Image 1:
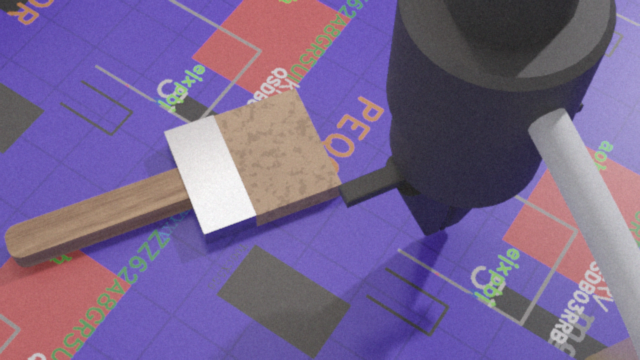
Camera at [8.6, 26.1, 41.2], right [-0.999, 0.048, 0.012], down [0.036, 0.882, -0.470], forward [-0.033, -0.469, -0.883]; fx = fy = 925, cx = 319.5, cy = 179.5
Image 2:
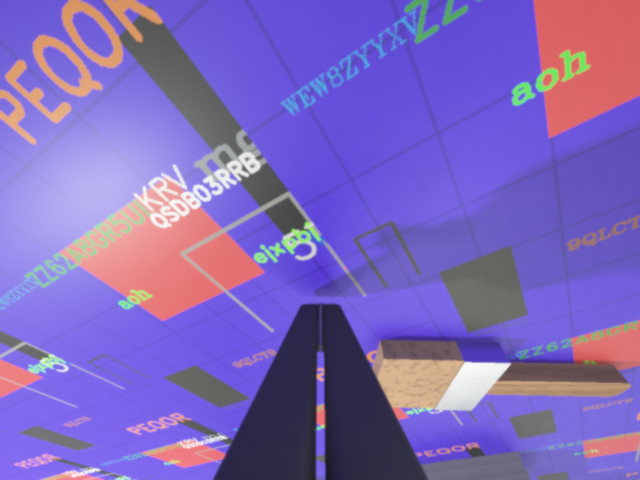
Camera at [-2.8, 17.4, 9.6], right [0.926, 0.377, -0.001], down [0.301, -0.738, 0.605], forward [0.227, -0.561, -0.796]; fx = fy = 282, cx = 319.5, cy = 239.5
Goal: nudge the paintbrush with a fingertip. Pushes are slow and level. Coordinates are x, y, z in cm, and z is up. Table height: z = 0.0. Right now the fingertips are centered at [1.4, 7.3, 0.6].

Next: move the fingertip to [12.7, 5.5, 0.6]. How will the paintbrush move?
It slides along with almost no turn.

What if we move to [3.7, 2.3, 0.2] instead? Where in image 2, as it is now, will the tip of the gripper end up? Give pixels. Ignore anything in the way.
[325, 359]

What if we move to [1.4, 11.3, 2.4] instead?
[362, 277]

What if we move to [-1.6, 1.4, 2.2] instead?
[229, 381]

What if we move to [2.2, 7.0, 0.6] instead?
[332, 314]
